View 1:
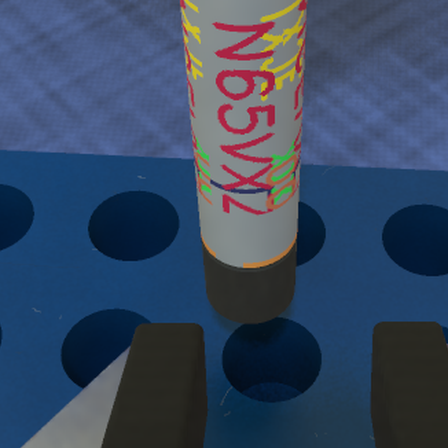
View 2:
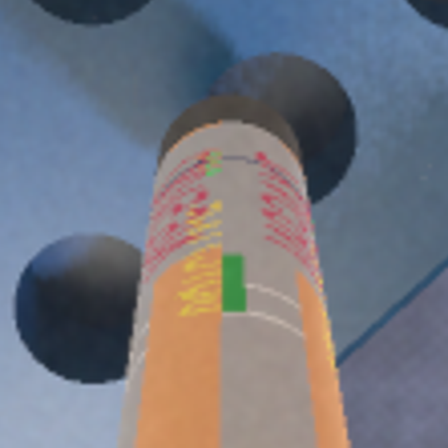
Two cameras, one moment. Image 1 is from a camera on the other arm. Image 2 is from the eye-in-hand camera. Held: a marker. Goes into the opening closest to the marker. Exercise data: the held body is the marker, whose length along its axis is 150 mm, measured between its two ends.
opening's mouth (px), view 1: (271, 358)
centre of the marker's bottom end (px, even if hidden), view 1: (250, 290)
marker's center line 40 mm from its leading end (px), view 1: (245, 98)
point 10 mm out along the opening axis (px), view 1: (272, 324)
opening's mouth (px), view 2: (276, 134)
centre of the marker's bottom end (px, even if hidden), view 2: (229, 164)
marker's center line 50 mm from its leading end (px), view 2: (231, 302)
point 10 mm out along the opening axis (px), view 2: (278, 154)
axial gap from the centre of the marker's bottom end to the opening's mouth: 14.4 mm
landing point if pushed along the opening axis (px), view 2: (229, 135)
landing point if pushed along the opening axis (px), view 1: (251, 340)
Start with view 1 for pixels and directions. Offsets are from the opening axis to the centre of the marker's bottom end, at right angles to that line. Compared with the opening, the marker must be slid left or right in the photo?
Right
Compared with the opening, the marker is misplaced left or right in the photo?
Left
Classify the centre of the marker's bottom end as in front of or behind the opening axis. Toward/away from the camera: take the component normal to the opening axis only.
behind
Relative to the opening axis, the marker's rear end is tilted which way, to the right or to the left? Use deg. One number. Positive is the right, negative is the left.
0
